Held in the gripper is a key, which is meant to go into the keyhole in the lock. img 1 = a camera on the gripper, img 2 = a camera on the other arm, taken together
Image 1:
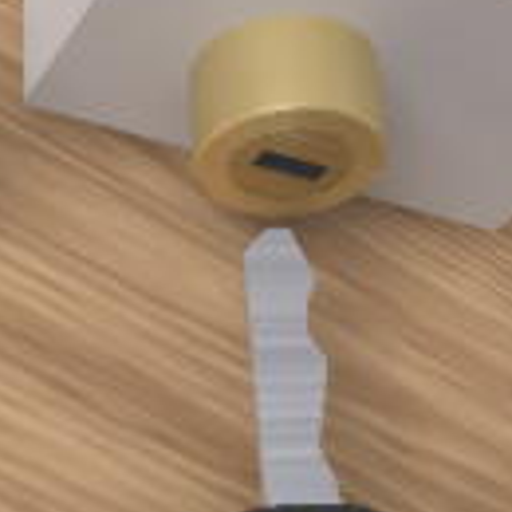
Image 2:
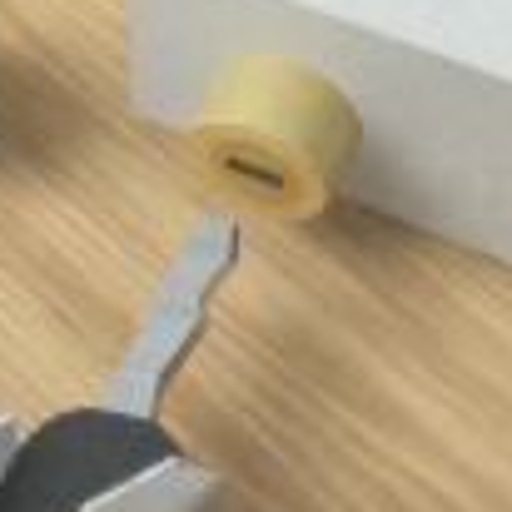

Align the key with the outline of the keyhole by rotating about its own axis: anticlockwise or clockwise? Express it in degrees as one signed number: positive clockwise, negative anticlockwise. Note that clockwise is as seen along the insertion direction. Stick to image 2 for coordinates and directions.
24

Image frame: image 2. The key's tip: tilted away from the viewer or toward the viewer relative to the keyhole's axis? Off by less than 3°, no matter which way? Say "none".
none

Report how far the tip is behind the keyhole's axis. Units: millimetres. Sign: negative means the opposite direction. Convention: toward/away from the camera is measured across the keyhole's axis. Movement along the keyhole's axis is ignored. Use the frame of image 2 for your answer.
3.1

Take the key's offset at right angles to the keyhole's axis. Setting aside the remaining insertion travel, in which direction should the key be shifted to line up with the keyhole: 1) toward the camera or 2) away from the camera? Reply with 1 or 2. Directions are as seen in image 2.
1

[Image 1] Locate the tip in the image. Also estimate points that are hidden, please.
(276, 234)

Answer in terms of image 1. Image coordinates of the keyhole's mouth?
(290, 165)

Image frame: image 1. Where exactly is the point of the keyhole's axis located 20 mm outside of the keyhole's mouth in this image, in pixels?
(303, 326)

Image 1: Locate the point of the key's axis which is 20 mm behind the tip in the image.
(292, 399)

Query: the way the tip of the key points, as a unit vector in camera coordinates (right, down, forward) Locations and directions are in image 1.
[-0.04, -0.92, 0.39]

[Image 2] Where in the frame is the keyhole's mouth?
(255, 172)

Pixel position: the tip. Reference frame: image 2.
(229, 223)

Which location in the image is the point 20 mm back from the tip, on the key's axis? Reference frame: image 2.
(167, 342)

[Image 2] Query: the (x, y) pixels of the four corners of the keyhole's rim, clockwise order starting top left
(227, 155), (284, 177), (282, 189), (226, 167)

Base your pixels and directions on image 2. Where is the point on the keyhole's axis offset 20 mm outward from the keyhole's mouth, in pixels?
(191, 287)

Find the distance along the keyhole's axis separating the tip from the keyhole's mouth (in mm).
7.2

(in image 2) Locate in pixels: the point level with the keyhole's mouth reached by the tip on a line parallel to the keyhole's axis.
(251, 183)

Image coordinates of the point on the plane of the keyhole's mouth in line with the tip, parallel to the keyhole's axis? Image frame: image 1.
(271, 179)

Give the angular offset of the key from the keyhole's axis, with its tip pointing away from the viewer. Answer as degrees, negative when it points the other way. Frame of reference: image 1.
0

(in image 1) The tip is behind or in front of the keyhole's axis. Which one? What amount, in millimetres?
2.3 mm behind

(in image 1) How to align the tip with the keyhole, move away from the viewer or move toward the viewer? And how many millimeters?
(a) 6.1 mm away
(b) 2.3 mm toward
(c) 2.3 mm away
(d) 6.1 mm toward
b
